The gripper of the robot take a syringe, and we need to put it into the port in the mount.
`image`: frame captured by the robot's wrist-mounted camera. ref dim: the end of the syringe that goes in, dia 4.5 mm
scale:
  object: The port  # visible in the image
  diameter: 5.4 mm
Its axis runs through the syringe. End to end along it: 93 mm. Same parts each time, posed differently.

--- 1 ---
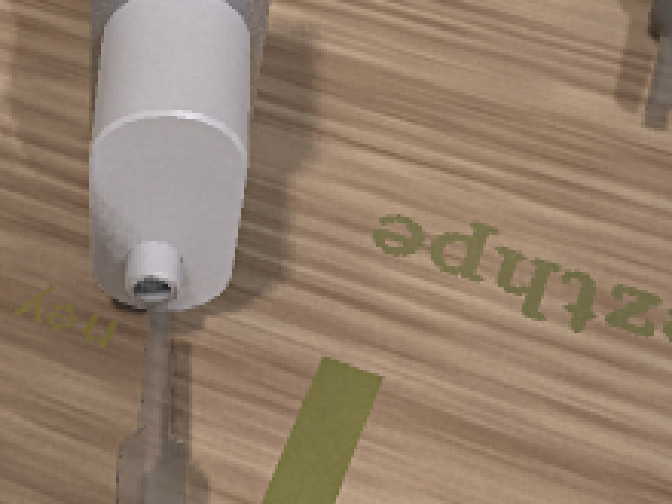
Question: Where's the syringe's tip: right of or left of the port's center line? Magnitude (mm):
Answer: Right, 1.4 mm

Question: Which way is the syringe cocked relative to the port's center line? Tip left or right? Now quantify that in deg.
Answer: Left, 1°

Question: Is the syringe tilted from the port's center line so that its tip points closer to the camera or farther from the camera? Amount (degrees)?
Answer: Farther, 1°
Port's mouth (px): [152, 290]

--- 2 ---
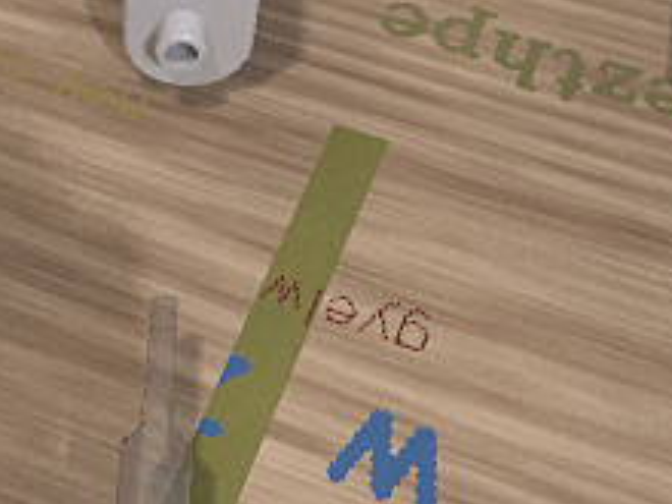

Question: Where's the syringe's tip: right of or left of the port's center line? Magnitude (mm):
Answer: 0.0 mm

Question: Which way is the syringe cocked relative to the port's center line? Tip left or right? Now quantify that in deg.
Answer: 0°

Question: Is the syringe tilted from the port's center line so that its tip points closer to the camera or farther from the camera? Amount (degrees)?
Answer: 0°
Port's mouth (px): [181, 55]

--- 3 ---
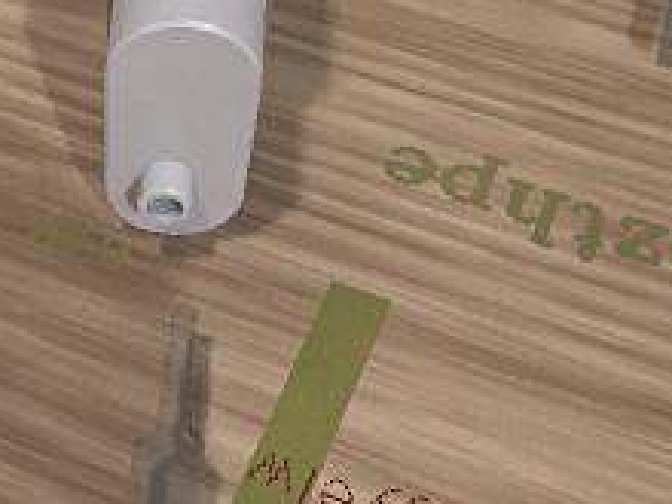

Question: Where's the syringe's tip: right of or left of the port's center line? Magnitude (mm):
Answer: Right, 4.2 mm

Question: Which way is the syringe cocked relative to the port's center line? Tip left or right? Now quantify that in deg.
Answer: Right, 2°

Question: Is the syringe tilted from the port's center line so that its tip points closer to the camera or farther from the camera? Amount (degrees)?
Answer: 0°
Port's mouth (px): [165, 209]

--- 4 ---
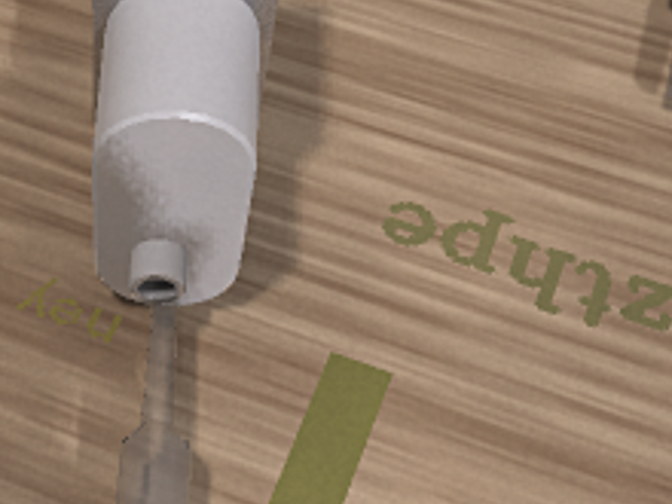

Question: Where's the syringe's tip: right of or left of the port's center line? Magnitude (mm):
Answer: Right, 1.2 mm

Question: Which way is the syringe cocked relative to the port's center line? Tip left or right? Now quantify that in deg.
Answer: 0°

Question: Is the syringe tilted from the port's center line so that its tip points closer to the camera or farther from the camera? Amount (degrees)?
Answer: 0°
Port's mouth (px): [157, 289]

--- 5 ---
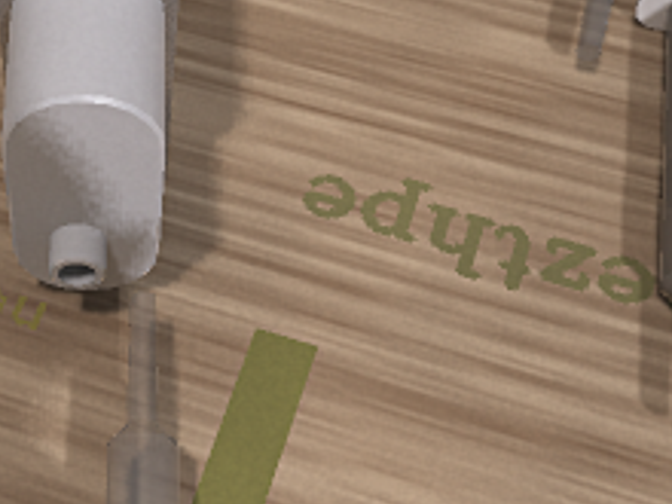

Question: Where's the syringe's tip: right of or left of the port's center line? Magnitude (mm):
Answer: Right, 9.3 mm

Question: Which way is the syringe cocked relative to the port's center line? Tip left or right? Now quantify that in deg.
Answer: 0°

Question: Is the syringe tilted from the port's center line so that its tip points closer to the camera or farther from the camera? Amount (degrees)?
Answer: 0°
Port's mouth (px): [77, 274]

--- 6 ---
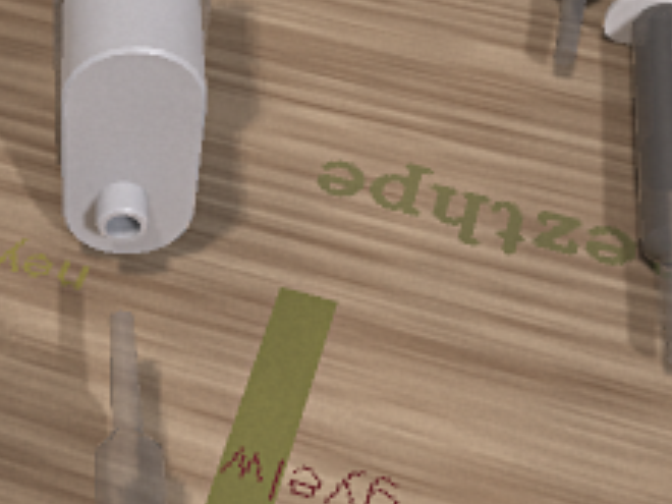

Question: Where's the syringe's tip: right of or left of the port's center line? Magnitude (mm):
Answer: Left, 0.3 mm

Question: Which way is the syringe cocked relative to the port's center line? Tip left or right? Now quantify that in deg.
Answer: Left, 2°
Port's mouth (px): [122, 227]

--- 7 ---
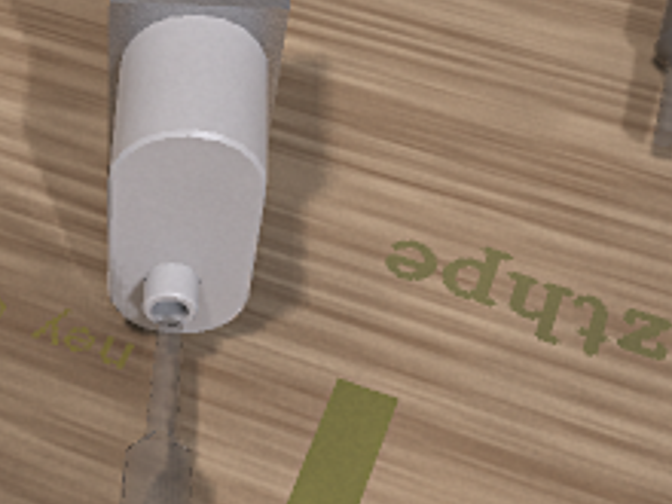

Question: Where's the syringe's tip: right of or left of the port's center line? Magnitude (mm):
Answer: Right, 0.2 mm

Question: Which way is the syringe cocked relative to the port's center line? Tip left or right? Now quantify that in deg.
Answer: Right, 1°

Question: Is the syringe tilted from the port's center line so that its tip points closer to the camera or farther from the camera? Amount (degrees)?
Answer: Farther, 2°
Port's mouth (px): [170, 311]

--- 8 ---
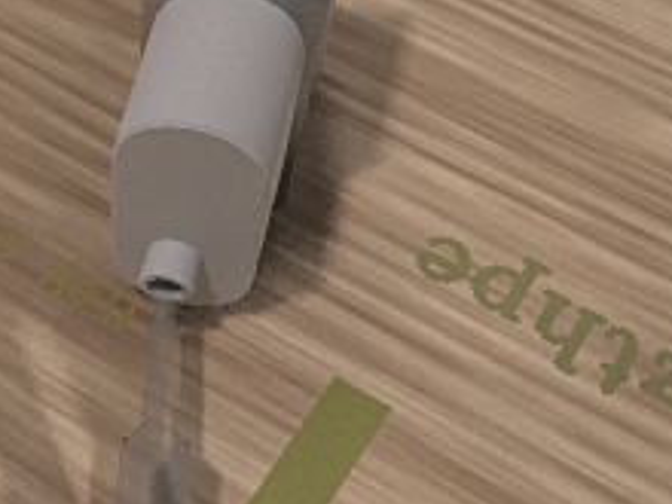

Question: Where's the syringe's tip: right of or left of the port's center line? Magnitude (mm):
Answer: Right, 0.5 mm

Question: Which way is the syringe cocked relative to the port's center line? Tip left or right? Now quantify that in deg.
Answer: Left, 11°

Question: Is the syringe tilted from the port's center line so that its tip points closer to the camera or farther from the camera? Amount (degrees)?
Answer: Farther, 4°
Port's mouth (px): [165, 289]
